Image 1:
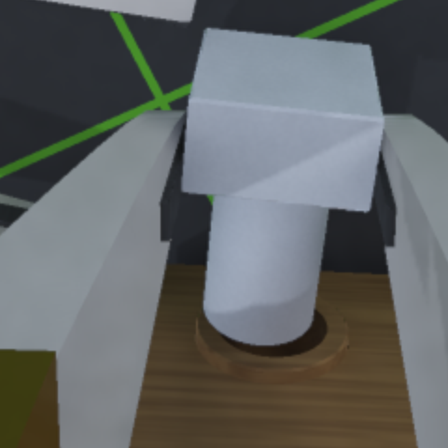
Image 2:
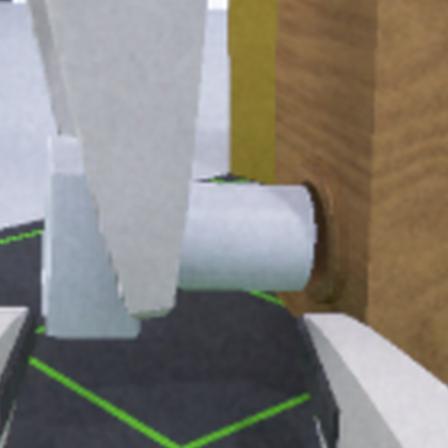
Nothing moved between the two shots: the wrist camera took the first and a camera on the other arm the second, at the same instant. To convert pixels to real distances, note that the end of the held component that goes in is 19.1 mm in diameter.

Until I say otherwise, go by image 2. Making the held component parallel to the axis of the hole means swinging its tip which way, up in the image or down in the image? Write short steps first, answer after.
Tip at x=299, y=238
30 mm back along its center line: x=134, y=233
If it were straight, that would be at x=135, y=253
The difference has a component of 19.8 px up in the image
At about 5.65 px/mm, that's 19.8 / 5.65 = 3.5 mm
Its back end leans asin(3.5 / 30) = 7° that way, so its tip points down in the image
So: up
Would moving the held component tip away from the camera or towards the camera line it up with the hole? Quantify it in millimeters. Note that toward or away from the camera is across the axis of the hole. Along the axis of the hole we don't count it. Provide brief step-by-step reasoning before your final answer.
Image 2: tip at x=299, y=238, hole at x=310, y=232
Image 1: tip at x=258, y=308, hole at x=272, y=324
Let g be the gap along the axis, d the offset away from image 2's camera, and s the offset downward in image 2
s ≈ 1.0 mm
In image 2 it looks 2.1 mm out along the axis: 0.95 g + 0.31 d = 2.1
In image 1 it looks -2.5 mm across the axis (right is positive): 0.94 d - 0.34 s = -2.5
Solving: g = 3.0 mm, d = -2.3 mm
So: 2.3 mm away
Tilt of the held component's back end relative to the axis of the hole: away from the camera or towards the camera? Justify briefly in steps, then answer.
If it were straight, the held component would be seen about 72° from end-on
It's seen about 74° from end-on
Its back end leans 74 - 72 = 2° away from the camera, so its tip points towards the camera
So: away
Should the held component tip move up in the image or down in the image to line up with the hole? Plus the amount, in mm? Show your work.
Tip at x=299, y=238, hole at x=310, y=232
Gap along the axis ≈ 2.9 mm
Pushed straight in, it lands at x=314, y=237
Its miss has a component of 5.2 px down in the image
Scale that way ≈ 5.49 px/mm
Offset = 5.2 / 5.49 = 0.9 mm
So: 0.9 mm up
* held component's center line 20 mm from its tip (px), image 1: x=270, y=209
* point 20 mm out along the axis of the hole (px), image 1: x=276, y=220
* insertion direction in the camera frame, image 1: [-0.03, 0.96, 0.28]
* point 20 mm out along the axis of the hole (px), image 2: x=203, y=242
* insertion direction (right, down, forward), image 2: [0.99, -0.09, 0.14]
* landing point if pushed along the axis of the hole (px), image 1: x=257, y=323
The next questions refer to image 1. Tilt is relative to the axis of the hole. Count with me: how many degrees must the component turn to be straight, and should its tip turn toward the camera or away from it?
6 degrees, toward the camera.
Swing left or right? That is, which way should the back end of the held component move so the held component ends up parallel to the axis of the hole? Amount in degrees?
4° left
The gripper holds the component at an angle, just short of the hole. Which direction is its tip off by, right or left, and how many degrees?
Left, 4 degrees
